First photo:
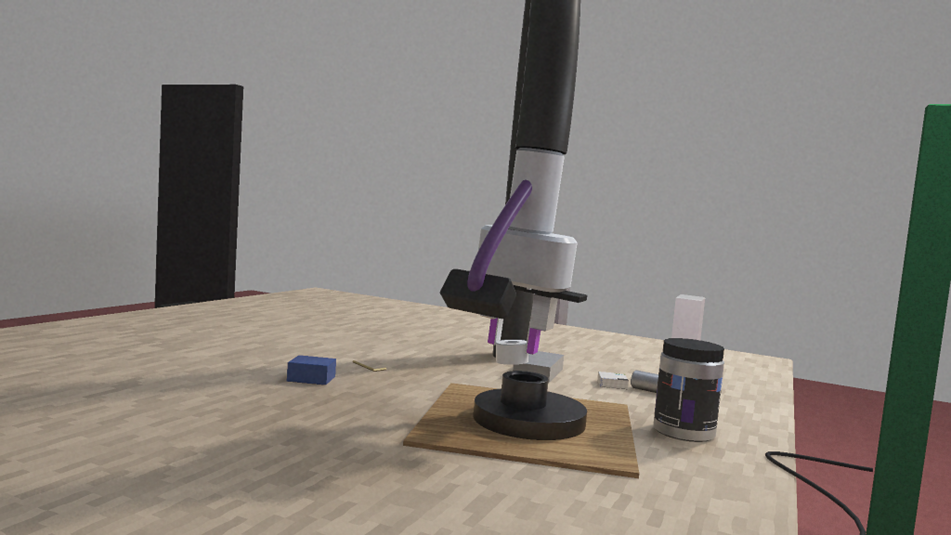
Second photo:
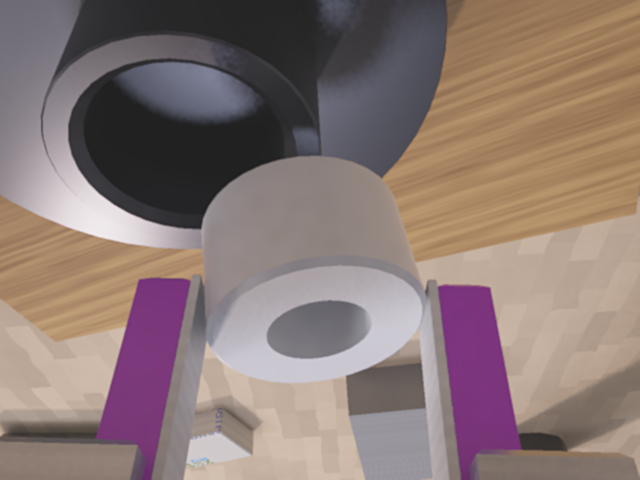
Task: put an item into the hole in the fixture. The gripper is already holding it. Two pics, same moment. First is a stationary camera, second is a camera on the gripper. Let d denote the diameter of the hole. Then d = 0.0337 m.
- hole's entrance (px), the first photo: (525, 376)
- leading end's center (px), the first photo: (512, 361)
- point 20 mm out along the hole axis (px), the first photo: (527, 356)
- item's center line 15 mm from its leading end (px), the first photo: (512, 347)
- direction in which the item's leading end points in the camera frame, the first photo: [0.02, 1.00, 0.04]
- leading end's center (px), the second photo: (301, 230)
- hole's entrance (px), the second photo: (185, 155)
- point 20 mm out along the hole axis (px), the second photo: (171, 246)
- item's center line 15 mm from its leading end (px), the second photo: (314, 302)
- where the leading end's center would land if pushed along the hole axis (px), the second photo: (300, 186)
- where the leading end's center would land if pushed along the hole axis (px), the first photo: (511, 371)

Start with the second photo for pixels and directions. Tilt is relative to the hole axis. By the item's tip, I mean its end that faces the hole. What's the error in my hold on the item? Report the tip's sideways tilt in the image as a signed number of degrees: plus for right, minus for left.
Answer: -7°

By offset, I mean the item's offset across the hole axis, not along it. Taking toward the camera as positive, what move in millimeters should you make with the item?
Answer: 5.5 mm
